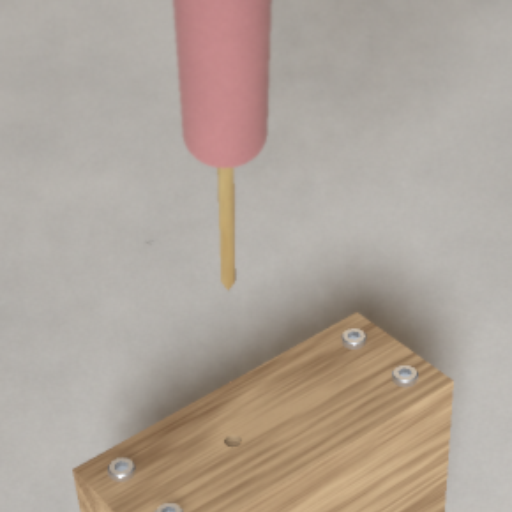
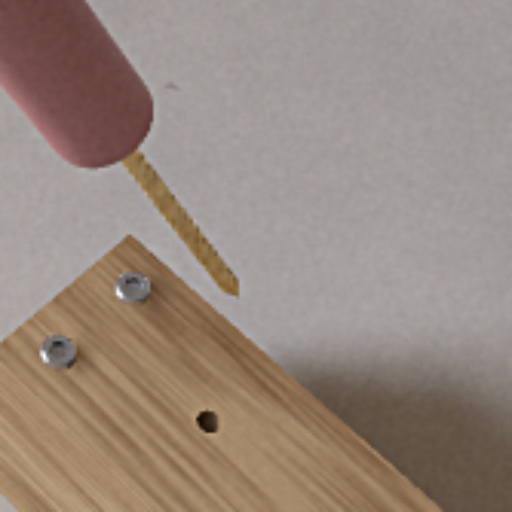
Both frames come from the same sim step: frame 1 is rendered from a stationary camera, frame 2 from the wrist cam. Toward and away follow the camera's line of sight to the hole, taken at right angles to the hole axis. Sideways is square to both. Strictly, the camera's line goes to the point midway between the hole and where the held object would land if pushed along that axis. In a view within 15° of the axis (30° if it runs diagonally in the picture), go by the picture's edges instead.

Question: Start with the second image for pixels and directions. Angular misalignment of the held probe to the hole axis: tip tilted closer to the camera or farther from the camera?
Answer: farther
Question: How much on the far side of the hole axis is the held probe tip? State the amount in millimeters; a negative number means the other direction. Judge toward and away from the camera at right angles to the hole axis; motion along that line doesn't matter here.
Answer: -2
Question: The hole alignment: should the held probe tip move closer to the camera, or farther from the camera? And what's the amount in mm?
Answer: farther, 2 mm
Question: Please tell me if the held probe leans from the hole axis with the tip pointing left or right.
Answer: right
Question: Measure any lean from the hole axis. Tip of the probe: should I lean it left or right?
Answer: Left.
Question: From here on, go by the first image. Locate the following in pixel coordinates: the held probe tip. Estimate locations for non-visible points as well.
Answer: [228, 289]
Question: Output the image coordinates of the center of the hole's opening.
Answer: [233, 440]
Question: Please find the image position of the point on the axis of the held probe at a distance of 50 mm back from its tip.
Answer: [223, 79]
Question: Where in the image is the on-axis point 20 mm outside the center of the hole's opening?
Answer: [225, 342]
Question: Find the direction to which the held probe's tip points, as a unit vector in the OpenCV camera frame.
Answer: [0.01, 0.38, 0.93]
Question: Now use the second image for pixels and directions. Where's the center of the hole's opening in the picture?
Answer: [208, 421]
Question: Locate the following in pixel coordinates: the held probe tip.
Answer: [237, 295]
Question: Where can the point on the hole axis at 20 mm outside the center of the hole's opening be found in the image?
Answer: [235, 337]
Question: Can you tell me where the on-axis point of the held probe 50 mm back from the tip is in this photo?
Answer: [57, 62]
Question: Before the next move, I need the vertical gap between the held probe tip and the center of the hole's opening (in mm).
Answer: 31 mm
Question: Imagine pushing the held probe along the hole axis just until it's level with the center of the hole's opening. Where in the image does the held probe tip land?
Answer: [196, 431]
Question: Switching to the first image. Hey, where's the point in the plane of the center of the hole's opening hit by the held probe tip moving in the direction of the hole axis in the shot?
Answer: [239, 448]
